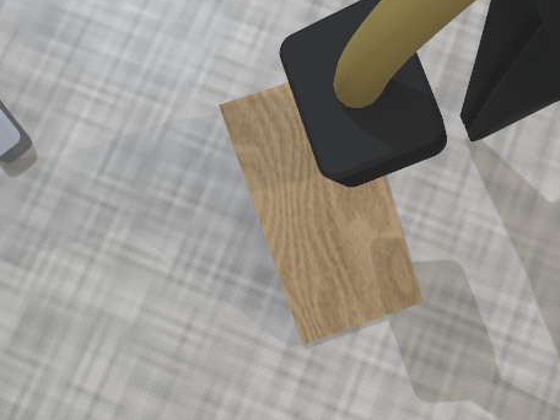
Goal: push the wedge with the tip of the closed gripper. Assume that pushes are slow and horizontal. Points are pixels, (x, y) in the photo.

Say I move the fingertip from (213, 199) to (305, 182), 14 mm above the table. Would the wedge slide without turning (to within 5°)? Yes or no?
Yes
